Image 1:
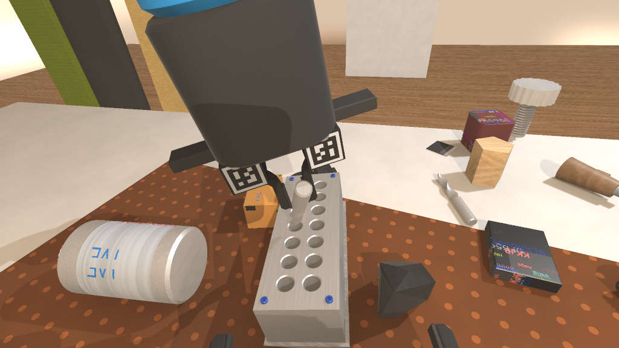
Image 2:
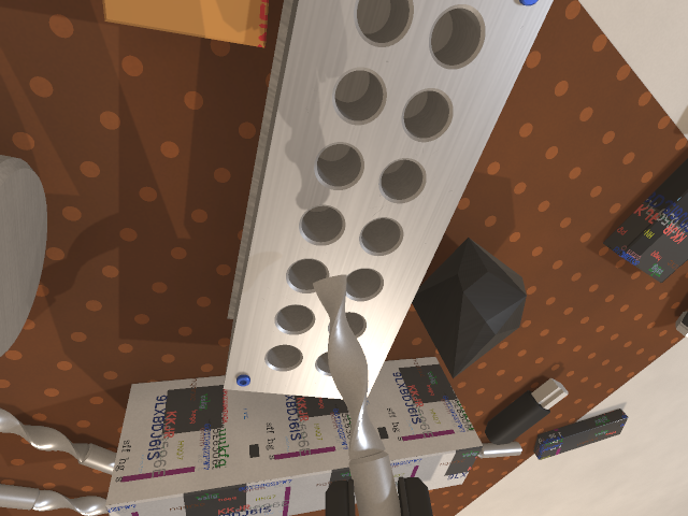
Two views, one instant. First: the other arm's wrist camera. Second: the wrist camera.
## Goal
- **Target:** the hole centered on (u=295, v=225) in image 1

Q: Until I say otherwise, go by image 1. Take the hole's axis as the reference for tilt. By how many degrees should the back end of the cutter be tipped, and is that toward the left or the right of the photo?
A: 6°, toward the left.
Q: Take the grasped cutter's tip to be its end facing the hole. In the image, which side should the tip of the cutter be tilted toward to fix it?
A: Right
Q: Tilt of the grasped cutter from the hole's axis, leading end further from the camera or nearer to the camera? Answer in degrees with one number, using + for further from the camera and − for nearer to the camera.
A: 37
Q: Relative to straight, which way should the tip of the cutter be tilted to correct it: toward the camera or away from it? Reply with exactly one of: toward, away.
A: toward
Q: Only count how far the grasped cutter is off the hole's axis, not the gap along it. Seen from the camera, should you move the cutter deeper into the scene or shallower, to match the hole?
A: Deeper
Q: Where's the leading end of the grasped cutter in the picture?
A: x=294, y=221
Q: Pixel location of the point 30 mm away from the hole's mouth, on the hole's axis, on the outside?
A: x=286, y=193
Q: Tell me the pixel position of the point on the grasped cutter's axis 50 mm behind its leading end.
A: x=300, y=200
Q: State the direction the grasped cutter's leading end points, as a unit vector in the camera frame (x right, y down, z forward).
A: [-0.10, 0.37, 0.92]
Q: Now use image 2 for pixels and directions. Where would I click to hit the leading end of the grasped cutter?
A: x=329, y=279
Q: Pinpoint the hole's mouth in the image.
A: x=322, y=225
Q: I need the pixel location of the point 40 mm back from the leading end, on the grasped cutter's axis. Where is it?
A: x=369, y=462
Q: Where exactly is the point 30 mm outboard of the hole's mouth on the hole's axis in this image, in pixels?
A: x=334, y=303
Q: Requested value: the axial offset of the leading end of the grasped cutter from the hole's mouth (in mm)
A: 11.5 mm
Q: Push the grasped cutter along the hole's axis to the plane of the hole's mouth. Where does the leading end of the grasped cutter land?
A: x=325, y=252
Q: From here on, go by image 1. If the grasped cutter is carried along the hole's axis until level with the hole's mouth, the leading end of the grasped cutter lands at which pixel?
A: x=297, y=233
